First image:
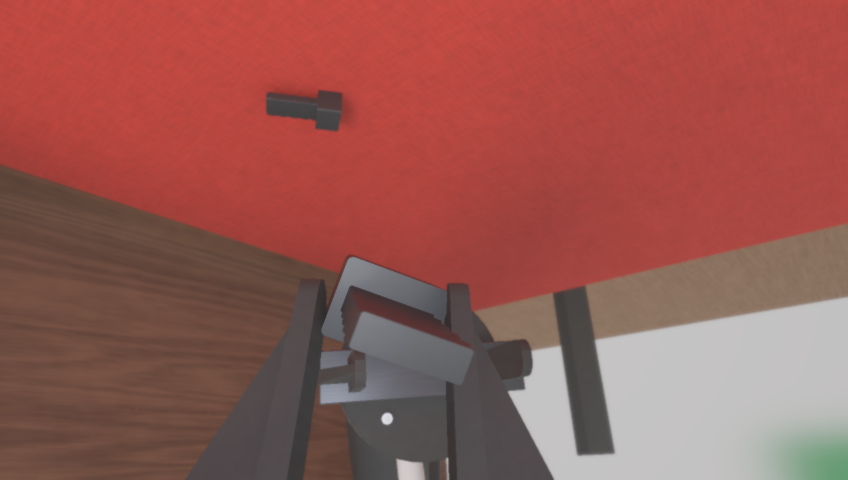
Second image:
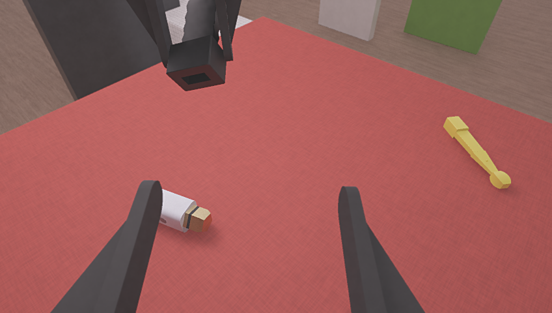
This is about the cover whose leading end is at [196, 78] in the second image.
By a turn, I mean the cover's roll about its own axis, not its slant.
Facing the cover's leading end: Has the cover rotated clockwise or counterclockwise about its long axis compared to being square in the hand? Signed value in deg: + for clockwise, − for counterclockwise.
-18.8
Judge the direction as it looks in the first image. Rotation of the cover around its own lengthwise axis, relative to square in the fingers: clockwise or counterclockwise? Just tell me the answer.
clockwise
